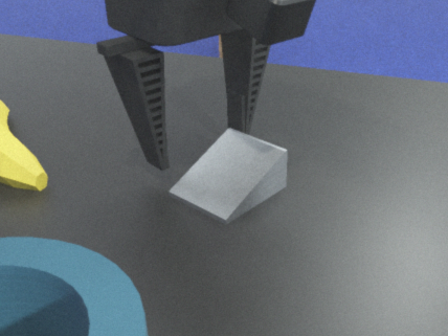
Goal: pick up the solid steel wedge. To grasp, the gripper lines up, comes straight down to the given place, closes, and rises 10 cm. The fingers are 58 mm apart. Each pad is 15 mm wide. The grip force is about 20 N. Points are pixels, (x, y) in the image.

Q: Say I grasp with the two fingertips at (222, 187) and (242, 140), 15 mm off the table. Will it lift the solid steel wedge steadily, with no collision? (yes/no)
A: no
